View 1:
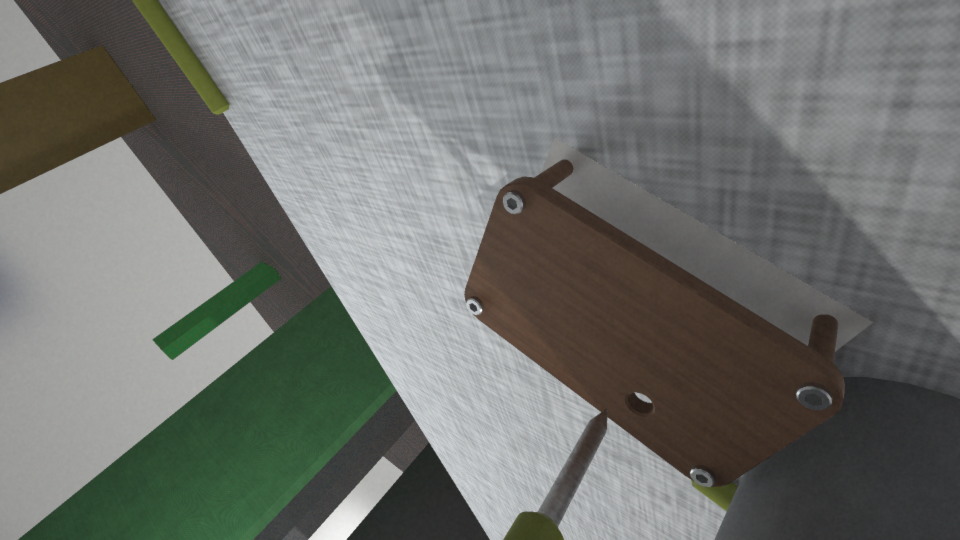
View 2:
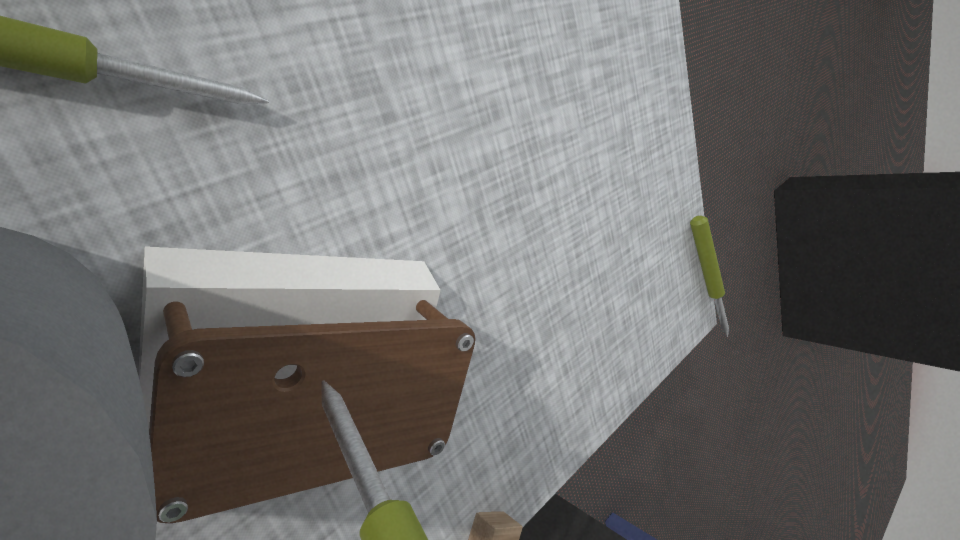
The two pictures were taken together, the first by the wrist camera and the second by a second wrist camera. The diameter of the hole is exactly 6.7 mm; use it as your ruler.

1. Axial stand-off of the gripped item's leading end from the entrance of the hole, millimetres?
6.5 mm

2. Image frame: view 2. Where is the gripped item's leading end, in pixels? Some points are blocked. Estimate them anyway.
[323, 381]

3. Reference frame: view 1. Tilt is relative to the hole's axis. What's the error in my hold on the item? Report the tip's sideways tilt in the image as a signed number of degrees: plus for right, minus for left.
-2.0°

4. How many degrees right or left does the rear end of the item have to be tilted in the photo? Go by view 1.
2.0° left.

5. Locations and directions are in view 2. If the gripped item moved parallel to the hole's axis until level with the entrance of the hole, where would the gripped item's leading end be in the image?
[314, 368]

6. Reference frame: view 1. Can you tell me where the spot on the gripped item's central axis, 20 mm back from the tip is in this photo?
[578, 462]

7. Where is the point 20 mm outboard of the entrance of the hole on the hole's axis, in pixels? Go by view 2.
[315, 425]

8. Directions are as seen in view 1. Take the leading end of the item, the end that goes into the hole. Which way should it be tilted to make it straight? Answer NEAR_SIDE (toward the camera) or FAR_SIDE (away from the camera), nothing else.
NEAR_SIDE

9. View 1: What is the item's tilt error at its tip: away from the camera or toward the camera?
The tip is off by 7.9° away from the camera.

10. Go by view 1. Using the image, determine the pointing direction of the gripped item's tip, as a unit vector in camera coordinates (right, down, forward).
[0.52, -0.36, 0.77]

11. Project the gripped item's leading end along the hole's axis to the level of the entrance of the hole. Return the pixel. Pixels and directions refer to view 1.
[616, 394]

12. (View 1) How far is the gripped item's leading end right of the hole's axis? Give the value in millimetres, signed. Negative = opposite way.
-6.2

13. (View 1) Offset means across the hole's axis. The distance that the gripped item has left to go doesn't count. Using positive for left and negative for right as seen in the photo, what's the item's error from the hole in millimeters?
+6.2 mm

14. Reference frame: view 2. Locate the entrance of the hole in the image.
[289, 377]

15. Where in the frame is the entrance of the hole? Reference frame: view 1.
[639, 404]

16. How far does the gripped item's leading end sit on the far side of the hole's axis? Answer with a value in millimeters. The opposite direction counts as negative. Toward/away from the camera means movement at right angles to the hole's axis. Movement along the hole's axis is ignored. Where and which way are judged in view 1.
1.3

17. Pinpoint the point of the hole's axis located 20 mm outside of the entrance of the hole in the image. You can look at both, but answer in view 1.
[609, 460]

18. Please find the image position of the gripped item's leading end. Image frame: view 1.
[606, 410]
